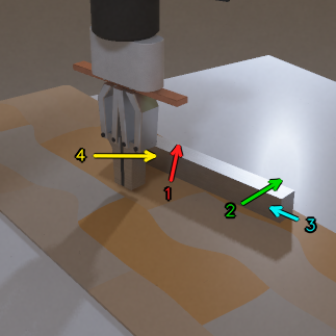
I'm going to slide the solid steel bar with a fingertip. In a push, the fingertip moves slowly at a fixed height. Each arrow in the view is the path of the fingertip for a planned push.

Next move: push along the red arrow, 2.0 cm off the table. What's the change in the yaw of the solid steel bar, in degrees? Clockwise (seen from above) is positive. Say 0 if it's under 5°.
16
